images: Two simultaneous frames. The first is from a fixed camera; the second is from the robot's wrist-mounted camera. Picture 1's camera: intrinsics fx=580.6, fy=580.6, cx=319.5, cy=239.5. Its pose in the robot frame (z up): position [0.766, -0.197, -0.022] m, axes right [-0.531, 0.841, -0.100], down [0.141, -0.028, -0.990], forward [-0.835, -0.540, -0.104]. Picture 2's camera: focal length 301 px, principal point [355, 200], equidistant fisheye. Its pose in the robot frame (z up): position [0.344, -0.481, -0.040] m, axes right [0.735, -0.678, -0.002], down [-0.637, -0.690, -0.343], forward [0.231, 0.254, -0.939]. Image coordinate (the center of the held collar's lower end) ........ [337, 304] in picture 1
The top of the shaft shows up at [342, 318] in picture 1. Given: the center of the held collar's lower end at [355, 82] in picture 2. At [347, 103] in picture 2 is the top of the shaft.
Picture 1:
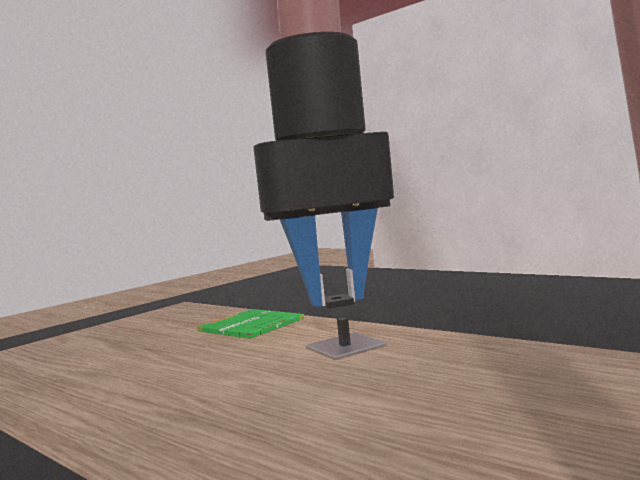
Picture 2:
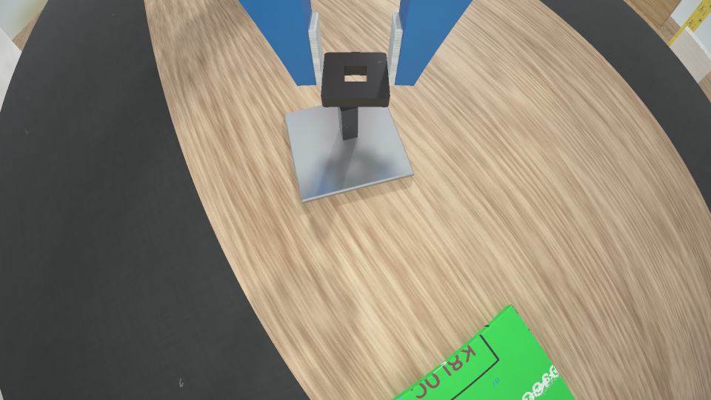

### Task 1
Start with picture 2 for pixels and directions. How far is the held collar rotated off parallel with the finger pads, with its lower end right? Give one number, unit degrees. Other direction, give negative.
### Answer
0
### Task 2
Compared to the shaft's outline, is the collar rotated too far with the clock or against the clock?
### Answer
with
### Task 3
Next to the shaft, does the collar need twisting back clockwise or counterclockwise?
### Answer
counterclockwise
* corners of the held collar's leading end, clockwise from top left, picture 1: [319, 303], [346, 299], [354, 304], [327, 309]
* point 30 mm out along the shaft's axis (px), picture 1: [338, 280]
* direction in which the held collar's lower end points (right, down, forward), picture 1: [0.10, 0.99, 0.10]
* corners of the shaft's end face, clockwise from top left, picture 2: [336, 98], [353, 94], [358, 107], [340, 111]
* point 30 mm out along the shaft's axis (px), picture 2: [344, 42]
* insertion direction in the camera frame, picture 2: [0.00, 0.34, 0.94]
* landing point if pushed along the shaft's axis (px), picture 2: [355, 104]
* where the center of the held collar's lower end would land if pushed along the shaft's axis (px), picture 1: [338, 319]
